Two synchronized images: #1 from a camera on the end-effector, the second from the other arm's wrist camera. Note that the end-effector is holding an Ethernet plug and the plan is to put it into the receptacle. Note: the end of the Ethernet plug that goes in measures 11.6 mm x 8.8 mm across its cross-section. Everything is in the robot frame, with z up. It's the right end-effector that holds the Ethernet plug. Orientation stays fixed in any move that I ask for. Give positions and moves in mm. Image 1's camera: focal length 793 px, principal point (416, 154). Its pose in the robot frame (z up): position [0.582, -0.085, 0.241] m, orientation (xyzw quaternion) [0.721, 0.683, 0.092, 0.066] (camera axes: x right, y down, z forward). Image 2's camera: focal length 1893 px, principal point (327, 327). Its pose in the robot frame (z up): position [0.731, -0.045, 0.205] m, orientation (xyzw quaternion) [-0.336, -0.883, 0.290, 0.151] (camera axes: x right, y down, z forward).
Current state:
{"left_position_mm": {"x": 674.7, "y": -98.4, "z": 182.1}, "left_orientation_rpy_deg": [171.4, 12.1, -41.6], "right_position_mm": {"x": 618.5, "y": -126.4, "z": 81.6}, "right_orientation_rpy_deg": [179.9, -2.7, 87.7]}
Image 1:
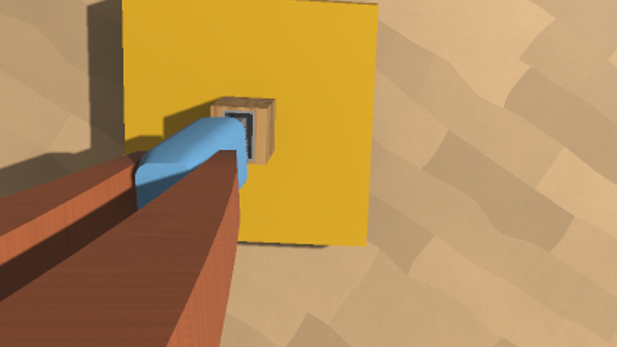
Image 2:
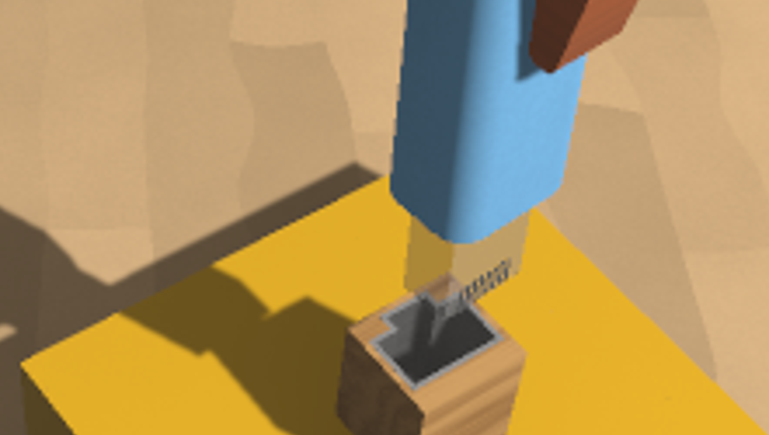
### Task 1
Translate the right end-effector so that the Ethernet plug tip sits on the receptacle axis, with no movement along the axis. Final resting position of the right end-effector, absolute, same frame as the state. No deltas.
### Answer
{"x": 619.6, "y": -127.4, "z": 81.6}

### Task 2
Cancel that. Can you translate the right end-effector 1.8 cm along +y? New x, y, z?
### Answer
{"x": 618.5, "y": -108.4, "z": 81.6}
